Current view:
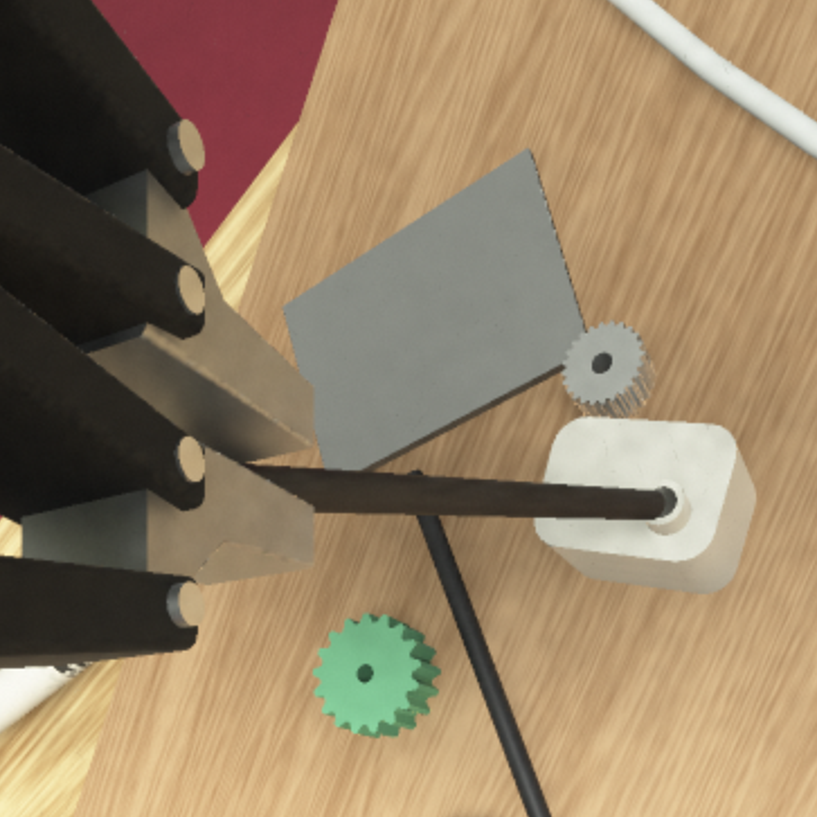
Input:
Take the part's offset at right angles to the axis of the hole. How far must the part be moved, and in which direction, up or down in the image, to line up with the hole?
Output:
3.6 mm up
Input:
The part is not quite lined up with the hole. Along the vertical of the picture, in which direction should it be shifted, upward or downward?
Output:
Upward
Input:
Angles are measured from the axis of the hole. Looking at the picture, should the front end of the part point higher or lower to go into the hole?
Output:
lower
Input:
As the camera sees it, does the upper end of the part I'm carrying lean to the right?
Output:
No
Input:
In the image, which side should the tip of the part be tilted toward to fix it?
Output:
Left
